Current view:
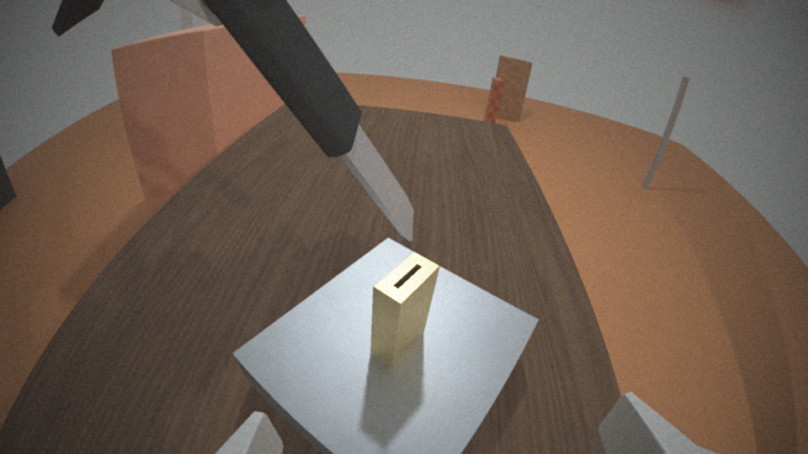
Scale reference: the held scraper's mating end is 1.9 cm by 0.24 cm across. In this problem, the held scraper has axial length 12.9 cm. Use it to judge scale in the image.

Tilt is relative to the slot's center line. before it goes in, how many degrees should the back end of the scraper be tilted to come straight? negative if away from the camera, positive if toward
-17.7°

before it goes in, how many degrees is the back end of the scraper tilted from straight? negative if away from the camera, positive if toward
+17.7°

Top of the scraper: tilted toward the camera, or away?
Toward

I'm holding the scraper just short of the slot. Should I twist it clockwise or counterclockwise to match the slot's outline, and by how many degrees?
Clockwise, 30.9 degrees.

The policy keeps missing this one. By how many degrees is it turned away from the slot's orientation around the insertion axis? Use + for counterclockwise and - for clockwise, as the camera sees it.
30.9°

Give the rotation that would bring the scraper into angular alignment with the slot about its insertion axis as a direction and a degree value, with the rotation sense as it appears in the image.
clockwise 30.9 deg

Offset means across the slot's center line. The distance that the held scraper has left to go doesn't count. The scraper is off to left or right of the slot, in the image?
Left

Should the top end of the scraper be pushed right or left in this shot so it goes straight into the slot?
Right.

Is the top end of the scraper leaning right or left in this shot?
Left.
